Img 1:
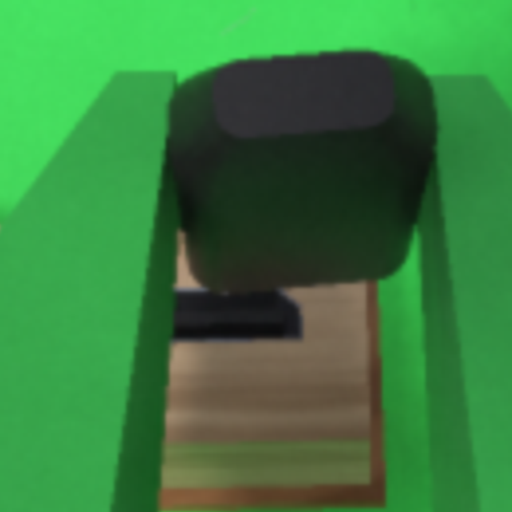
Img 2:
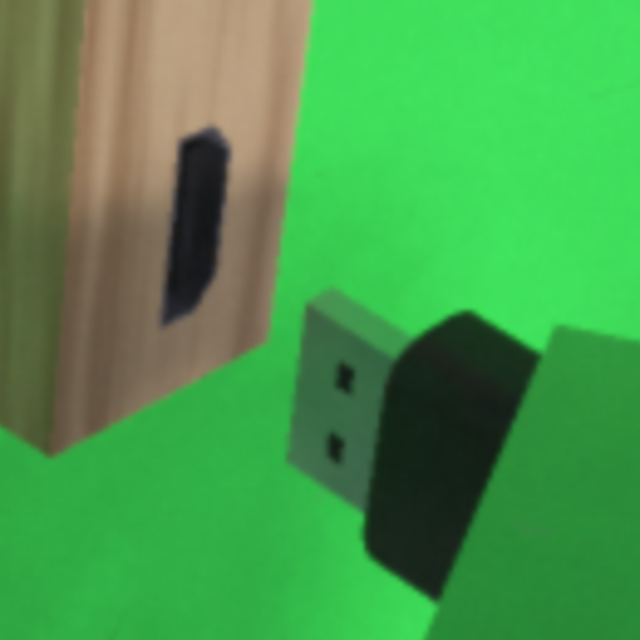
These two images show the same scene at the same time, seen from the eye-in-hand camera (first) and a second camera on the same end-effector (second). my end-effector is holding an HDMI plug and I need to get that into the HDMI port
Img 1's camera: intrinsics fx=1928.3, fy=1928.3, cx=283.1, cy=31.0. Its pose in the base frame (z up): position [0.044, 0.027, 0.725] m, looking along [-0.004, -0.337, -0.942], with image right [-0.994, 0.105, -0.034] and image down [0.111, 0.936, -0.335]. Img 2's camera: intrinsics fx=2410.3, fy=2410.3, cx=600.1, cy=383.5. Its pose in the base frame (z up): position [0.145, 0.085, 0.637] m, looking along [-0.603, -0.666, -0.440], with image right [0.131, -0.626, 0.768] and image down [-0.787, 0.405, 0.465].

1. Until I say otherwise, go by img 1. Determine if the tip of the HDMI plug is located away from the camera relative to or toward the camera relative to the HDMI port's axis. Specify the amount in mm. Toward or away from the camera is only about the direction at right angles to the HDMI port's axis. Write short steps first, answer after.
Img 1: tip at [296, 265], HDMI port at [225, 314]
Img 2: tip at [315, 369], HDMI port at [196, 223]
Let g be the gap along the axis, d the offset away from img 1's camera, and s the offset to the right in img 1
s ≈ 7.4 mm
In img 1 it looks 2.9 mm out along the axis: 0.27 g + 0.96 d - 0.07 s = 2.9
In img 2 it looks 11.8 mm out along the axis: 0.84 g + 0.38 d + 0.39 s = 11.8
Solving: g = 10.3 mm, d = 0.7 mm
=> away, 0.7 mm
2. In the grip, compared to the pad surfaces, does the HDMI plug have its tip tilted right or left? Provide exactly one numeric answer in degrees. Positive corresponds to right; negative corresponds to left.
-1
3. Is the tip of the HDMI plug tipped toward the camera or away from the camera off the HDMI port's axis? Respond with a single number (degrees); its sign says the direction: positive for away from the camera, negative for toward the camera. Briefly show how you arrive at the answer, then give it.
If it were straight, the HDMI plug would be seen about 17° from end-on
It's seen about 15° from end-on
Its tail end leans 17 - 15 = 2° toward the camera, so its tip points away from the camera
=> 2
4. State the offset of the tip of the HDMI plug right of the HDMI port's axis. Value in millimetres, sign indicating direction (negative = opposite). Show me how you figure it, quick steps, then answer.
Tip at [296, 265], HDMI port at [225, 314]
Gap along the axis ≈ 10.3 mm
Pushed straight in, it lands at [299, 295]
Its miss has a component of 76.1 px right
Scale that way ≈ 10.25 px/mm
Offset = 76.1 / 10.25 = 7.4 mm
=> 7.4
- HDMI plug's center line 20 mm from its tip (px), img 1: [298, 202]
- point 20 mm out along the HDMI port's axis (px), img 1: [210, 254]
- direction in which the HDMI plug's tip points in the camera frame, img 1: [-0.01, 0.37, 0.93]
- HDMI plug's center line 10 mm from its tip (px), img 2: [426, 441]
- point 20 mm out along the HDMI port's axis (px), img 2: [426, 352]
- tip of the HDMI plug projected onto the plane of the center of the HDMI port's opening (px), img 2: [203, 304]
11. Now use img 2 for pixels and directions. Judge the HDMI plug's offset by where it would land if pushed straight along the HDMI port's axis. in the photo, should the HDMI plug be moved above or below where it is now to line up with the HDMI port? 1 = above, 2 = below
1
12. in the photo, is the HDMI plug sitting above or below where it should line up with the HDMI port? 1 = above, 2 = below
2
